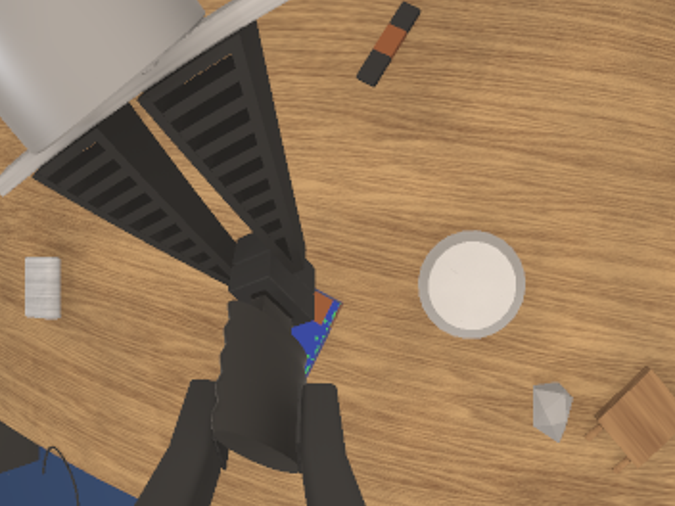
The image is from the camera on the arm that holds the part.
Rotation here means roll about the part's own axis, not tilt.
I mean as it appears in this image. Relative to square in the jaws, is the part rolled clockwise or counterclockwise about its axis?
counterclockwise
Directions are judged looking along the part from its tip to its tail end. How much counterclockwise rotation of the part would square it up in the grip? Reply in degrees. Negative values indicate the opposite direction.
30
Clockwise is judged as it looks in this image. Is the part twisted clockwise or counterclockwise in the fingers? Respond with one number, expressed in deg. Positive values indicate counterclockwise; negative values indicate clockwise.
30
